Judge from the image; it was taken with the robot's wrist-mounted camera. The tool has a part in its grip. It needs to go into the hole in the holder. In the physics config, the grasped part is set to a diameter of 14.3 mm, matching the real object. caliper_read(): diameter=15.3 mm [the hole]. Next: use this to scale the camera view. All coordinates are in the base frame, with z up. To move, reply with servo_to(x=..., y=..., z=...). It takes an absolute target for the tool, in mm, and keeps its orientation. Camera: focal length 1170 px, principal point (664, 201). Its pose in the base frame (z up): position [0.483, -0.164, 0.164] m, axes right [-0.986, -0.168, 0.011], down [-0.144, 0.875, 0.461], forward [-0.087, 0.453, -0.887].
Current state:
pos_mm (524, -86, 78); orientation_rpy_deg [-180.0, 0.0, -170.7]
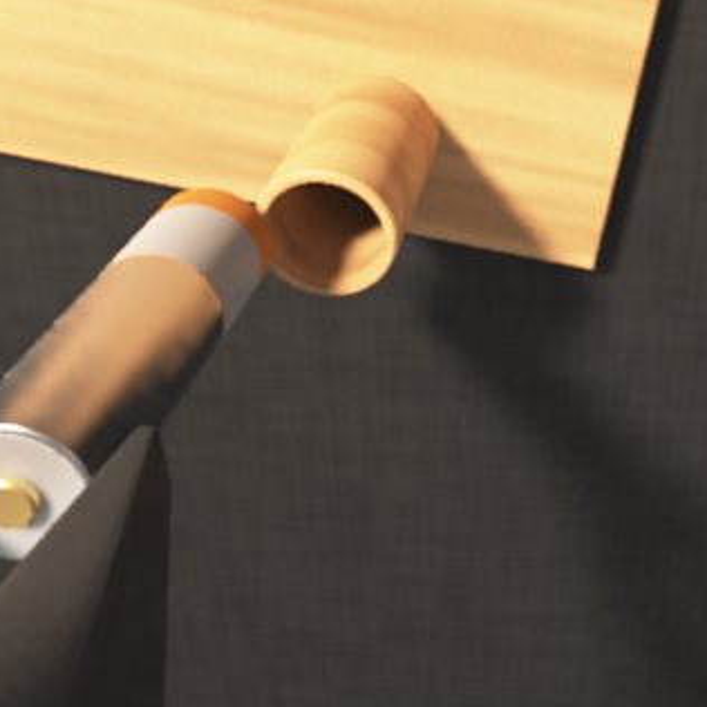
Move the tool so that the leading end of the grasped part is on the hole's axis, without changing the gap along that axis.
servo_to(x=511, y=-88, z=78)

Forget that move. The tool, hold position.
servo_to(x=524, y=-86, z=78)
